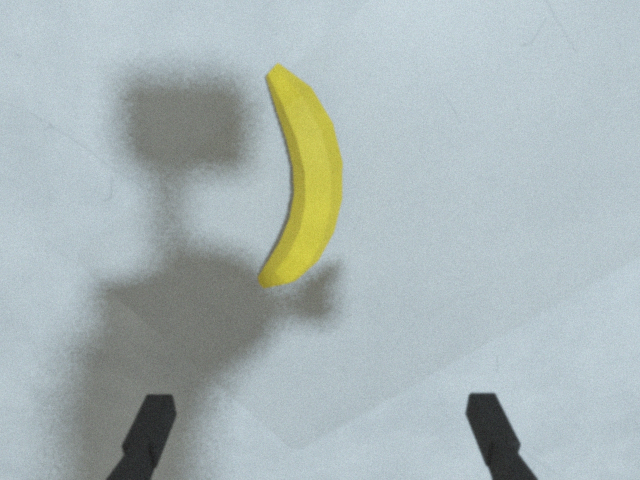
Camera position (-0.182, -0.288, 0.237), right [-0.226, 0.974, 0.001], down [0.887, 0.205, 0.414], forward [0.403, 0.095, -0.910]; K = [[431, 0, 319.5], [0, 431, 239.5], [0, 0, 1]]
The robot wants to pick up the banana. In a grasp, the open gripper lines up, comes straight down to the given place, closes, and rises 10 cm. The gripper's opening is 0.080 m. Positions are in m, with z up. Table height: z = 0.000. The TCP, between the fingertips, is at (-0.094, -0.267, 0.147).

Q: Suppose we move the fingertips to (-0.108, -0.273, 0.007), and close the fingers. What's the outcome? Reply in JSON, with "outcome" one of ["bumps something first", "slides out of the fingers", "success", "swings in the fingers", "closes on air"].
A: {"outcome": "success"}
